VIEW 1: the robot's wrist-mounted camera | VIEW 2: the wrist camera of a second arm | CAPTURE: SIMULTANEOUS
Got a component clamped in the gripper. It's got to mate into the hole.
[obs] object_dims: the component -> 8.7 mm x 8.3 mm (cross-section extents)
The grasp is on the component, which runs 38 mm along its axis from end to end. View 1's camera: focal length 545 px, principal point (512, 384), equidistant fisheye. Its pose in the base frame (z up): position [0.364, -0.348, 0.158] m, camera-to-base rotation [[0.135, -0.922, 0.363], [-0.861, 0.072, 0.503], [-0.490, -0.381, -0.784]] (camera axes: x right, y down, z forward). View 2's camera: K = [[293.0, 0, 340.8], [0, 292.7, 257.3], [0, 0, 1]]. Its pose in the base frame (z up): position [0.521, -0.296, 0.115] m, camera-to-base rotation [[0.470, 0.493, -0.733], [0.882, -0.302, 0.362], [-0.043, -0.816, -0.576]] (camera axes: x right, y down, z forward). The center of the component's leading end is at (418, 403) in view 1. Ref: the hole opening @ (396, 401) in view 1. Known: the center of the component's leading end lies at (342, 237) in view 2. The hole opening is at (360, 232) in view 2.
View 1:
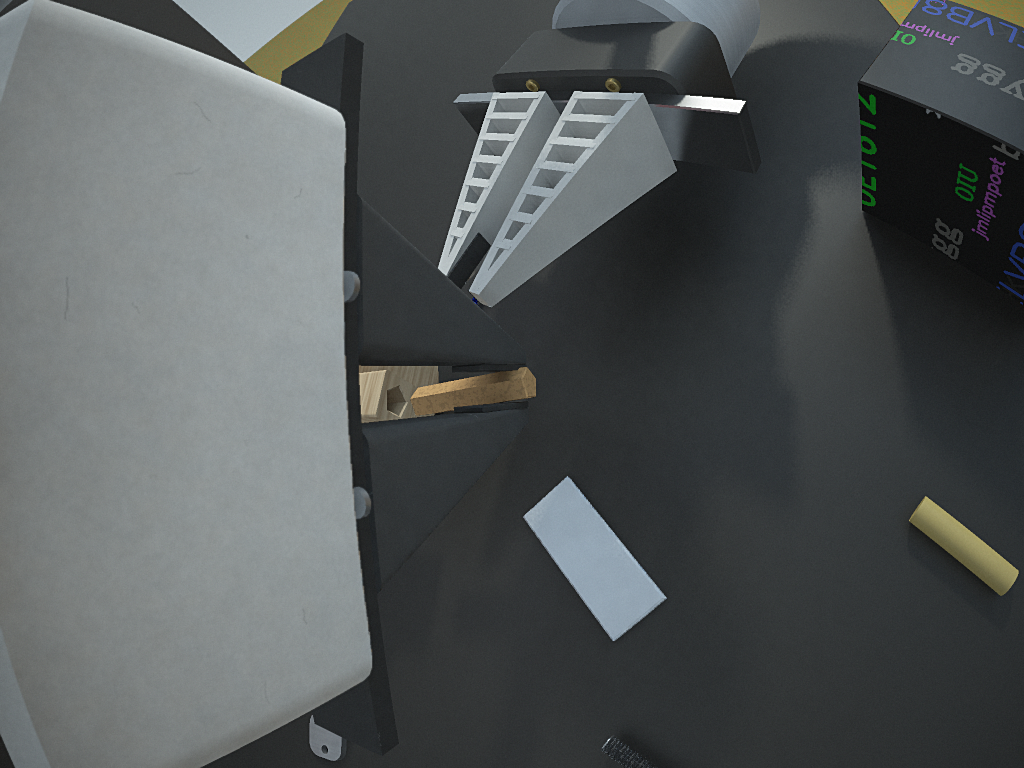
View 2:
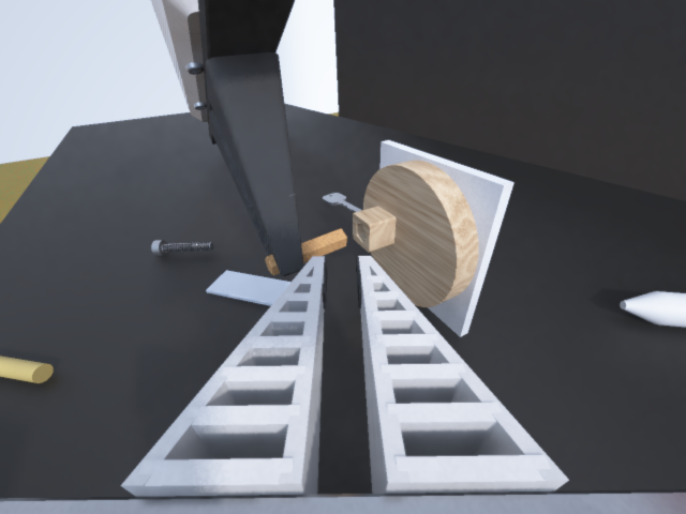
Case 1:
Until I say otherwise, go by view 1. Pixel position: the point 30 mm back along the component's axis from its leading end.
(505, 387)

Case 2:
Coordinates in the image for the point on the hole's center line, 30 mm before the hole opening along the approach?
(475, 395)

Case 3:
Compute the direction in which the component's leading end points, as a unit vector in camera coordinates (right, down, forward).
[-0.87, 0.16, 0.46]

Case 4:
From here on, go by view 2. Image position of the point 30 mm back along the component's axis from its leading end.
(285, 259)

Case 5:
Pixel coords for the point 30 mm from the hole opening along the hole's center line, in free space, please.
(303, 250)

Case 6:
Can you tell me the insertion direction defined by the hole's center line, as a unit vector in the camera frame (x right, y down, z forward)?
[0.88, -0.30, 0.36]

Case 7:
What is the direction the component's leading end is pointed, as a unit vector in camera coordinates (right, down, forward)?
[0.83, -0.36, 0.43]

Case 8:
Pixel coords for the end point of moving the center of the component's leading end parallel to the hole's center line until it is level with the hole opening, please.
(359, 231)

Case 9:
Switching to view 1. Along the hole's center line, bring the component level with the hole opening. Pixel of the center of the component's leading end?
(396, 404)

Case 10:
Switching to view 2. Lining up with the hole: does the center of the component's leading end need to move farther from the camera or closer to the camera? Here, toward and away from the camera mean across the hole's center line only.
closer

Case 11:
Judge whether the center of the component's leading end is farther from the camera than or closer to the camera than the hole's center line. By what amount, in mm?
farther, 1.0 mm

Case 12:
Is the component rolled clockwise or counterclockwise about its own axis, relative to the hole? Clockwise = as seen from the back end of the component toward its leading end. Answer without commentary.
counterclockwise

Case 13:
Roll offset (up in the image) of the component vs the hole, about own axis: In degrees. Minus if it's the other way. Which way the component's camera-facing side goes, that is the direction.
+24

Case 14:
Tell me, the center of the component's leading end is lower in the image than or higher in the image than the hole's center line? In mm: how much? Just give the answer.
higher, 0.6 mm

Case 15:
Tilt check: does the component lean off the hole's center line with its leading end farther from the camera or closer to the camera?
farther

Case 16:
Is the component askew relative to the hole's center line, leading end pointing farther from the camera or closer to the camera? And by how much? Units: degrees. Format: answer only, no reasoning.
farther, 4°
